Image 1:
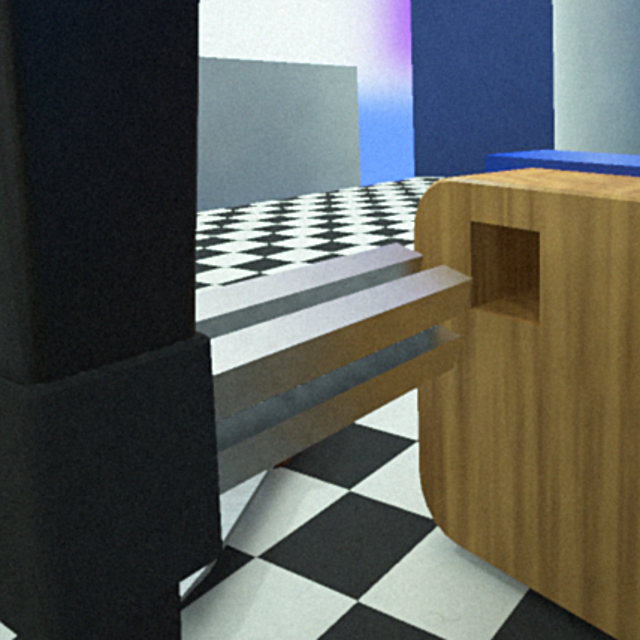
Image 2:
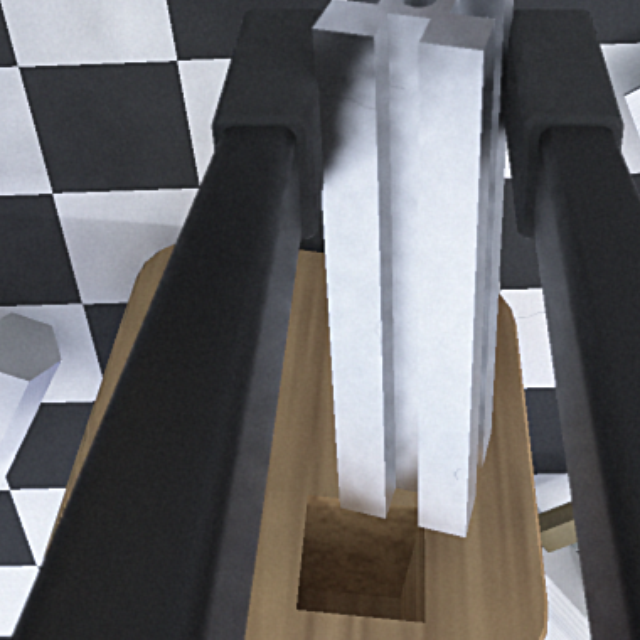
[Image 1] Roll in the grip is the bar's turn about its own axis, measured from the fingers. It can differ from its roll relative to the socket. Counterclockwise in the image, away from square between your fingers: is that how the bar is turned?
No
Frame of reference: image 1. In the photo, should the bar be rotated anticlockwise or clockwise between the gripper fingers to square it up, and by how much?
It should be rotated 15° anticlockwise between the fingers.
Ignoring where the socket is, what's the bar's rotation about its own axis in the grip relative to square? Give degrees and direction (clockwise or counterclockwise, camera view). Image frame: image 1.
15° clockwise
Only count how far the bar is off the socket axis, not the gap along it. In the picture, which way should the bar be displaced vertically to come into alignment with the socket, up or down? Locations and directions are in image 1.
Up
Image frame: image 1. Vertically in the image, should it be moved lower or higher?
Higher
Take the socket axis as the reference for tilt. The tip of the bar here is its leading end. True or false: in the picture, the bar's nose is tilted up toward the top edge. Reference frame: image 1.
True
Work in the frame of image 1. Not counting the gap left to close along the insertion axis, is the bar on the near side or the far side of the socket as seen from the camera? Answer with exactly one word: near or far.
far
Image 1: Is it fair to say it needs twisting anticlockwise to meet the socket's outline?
Yes
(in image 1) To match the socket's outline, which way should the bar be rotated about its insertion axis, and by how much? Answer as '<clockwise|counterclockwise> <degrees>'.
counterclockwise 15
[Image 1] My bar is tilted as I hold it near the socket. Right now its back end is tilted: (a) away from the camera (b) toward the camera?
b
